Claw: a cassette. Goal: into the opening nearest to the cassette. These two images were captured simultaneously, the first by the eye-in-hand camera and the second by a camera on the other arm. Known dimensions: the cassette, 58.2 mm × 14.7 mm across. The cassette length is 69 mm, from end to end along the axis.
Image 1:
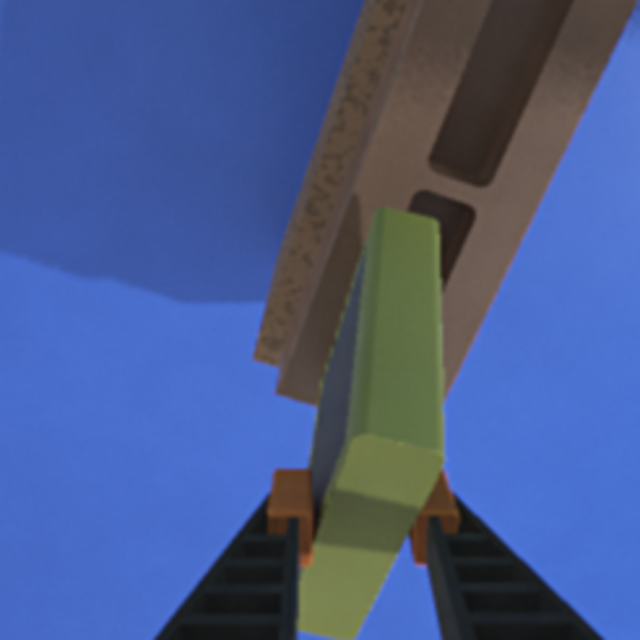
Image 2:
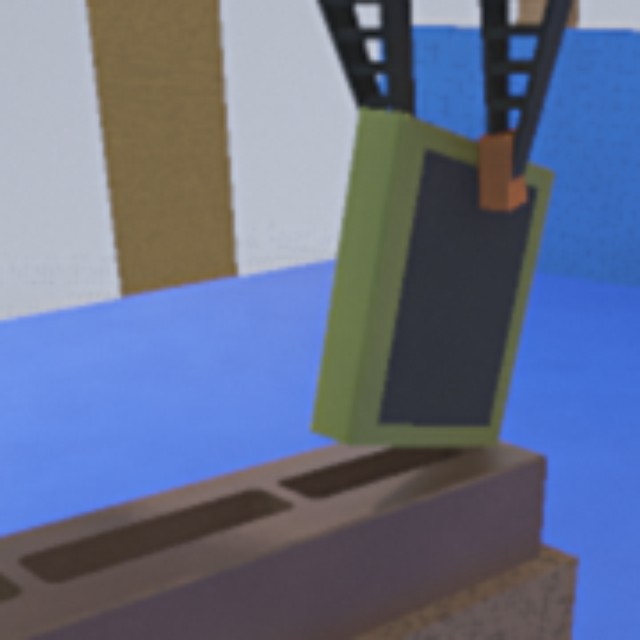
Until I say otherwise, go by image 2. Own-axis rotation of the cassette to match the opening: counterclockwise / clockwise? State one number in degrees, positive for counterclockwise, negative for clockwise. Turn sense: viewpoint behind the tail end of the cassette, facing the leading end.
-5
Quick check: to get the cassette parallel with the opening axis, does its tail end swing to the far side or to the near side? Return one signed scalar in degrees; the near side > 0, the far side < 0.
10
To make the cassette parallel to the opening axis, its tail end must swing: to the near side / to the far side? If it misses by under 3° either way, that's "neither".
near side
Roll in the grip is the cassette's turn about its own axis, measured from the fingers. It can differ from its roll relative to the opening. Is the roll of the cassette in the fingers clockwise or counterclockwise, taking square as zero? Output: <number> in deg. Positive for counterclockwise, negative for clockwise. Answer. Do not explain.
-14
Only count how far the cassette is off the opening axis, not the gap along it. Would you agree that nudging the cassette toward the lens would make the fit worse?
Yes
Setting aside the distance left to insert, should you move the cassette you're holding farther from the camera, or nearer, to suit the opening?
Farther
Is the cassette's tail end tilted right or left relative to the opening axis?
right
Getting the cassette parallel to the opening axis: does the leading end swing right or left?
right
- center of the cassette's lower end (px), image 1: (374, 312)
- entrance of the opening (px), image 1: (402, 306)
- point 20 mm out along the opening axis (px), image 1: (407, 341)
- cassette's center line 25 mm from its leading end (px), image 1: (368, 382)
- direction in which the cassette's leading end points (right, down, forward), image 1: [0.12, -0.61, 0.78]
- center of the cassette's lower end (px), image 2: (410, 439)
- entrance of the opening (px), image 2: (387, 462)
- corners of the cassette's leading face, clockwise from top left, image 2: (304, 430), (458, 433), (501, 446), (351, 446)
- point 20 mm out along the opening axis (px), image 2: (387, 385)
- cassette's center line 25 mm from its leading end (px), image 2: (429, 336)
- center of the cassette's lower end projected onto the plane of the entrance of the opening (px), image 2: (410, 470)
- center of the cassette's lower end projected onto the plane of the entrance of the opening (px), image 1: (373, 299)
